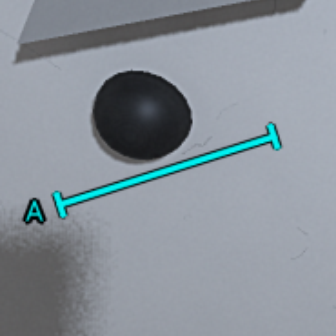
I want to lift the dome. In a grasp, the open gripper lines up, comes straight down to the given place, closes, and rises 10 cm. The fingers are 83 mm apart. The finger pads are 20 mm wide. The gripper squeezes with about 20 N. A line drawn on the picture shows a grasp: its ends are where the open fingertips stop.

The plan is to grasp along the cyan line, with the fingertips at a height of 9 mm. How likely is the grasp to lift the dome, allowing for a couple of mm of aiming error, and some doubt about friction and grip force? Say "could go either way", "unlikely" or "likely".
unlikely
